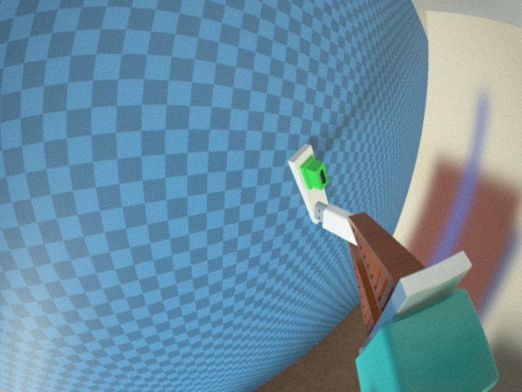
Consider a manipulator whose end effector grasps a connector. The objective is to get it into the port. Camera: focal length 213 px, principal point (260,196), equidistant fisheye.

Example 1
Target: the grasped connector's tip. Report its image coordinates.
(316,210)
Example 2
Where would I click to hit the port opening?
(322,177)
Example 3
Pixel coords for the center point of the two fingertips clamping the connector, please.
(355,229)
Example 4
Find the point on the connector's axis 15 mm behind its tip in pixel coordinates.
(333,219)
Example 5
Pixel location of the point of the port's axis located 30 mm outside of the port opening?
(357,189)
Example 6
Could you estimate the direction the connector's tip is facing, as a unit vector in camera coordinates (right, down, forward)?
[-0.65, -0.35, 0.68]
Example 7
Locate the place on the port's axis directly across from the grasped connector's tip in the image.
(335,181)
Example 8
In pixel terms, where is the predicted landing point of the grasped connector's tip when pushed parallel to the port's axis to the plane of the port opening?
(303,204)
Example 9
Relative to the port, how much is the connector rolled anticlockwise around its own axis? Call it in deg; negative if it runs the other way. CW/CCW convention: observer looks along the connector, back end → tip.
-21
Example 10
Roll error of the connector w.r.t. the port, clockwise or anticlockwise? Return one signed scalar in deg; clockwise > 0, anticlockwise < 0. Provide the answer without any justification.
21
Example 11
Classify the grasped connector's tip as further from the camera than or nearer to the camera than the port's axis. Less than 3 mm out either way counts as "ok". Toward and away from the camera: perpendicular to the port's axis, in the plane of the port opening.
Nearer
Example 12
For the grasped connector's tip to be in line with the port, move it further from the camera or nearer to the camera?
Further
